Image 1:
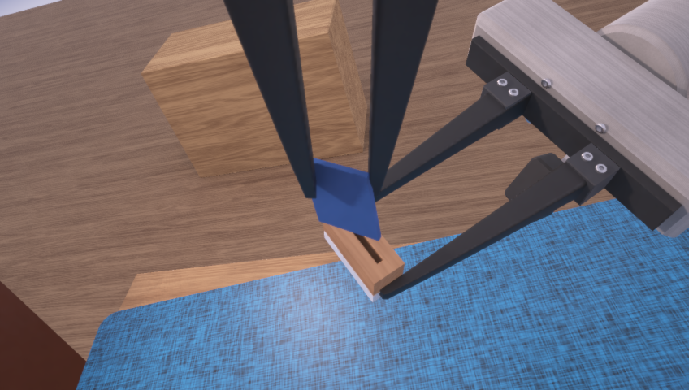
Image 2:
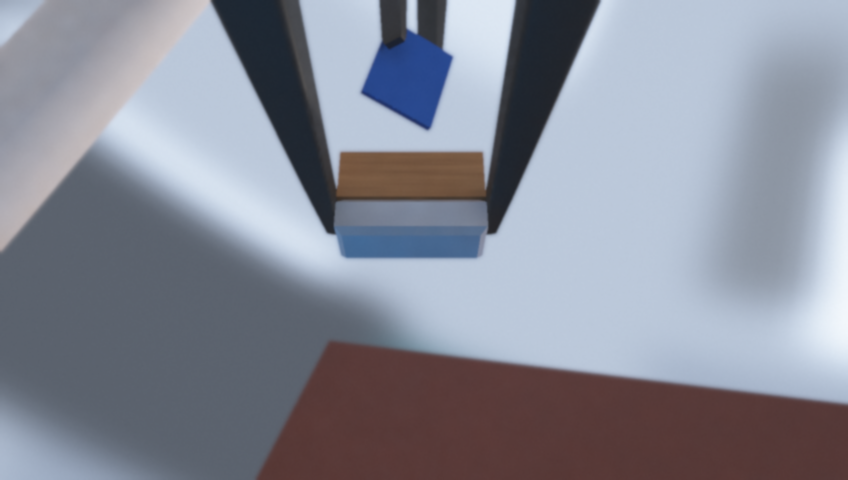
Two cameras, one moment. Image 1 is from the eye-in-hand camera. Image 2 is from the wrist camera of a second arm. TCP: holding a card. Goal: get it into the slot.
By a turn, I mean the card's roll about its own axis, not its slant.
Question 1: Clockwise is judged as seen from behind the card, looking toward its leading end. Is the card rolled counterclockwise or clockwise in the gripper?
Clockwise
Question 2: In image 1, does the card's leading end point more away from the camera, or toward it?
Away
